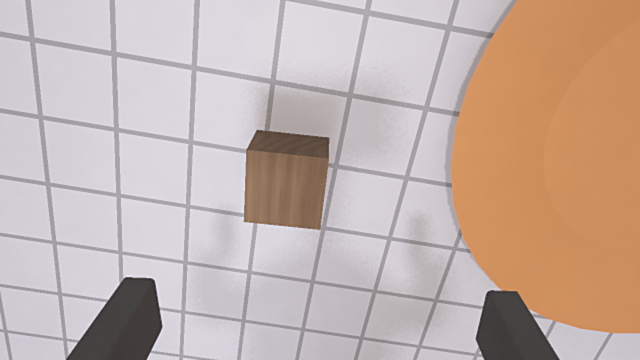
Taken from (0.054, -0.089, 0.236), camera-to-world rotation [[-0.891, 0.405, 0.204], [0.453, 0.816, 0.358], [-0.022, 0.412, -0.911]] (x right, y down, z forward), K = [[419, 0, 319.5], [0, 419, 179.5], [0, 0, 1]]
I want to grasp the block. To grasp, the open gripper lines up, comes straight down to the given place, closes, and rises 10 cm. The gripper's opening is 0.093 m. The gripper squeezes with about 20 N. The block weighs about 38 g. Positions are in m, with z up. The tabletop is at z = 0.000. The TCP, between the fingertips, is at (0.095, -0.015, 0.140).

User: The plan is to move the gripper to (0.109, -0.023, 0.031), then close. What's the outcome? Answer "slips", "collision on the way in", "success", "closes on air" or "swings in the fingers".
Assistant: success
